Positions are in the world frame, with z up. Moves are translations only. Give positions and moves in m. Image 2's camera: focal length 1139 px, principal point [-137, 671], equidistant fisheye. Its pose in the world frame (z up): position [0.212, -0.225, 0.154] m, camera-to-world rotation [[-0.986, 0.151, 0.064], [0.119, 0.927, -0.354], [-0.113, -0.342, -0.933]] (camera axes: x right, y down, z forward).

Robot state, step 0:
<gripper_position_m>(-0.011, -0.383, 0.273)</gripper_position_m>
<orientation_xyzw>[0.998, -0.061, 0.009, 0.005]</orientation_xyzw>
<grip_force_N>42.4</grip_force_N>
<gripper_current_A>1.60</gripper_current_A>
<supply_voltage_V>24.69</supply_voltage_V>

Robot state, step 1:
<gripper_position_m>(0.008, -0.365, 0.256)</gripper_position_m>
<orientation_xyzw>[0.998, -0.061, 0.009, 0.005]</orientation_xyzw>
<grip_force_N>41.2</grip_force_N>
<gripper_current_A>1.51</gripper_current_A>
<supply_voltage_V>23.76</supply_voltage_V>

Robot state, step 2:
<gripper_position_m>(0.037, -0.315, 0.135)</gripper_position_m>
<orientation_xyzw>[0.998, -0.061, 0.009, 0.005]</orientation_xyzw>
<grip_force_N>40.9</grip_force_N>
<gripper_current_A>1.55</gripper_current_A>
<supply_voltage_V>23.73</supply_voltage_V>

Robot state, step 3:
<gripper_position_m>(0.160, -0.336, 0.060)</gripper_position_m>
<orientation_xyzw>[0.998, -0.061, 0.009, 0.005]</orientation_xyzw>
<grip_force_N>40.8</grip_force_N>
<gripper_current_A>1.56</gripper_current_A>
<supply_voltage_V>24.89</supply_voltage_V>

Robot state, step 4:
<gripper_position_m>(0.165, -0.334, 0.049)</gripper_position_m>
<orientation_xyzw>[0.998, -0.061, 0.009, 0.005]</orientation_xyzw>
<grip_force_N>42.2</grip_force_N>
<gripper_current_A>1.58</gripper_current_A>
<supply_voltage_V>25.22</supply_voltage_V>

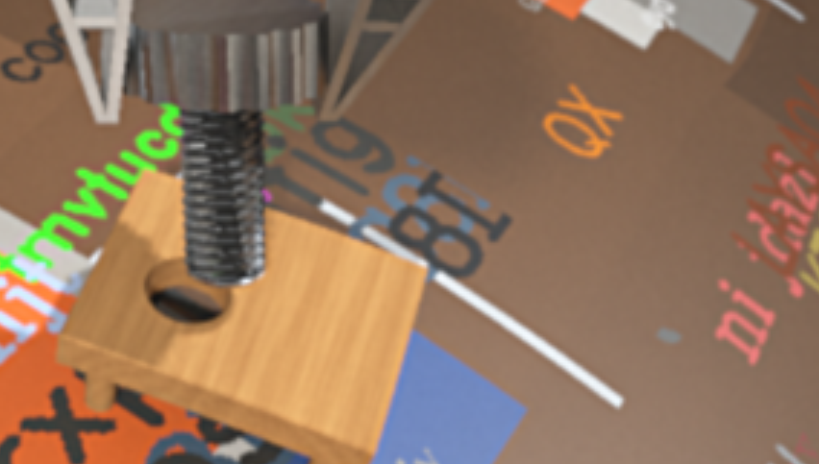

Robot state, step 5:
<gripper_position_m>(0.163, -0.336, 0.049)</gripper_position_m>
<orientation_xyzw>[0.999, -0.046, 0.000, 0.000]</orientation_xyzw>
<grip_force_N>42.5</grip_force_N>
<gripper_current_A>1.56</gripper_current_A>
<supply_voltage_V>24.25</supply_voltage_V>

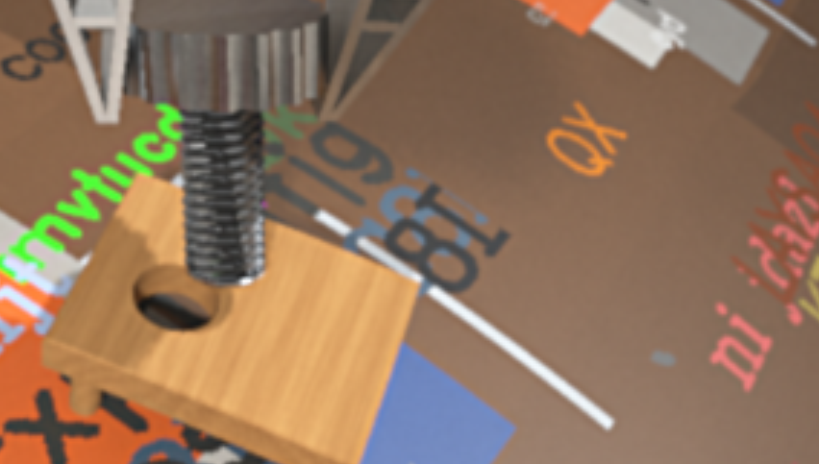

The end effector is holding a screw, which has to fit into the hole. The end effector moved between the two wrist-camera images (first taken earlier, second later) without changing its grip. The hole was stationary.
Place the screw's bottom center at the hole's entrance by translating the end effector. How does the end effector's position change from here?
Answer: (0.007, 0.000, -0.005)
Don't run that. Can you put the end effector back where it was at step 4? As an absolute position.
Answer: (0.165, -0.334, 0.049)
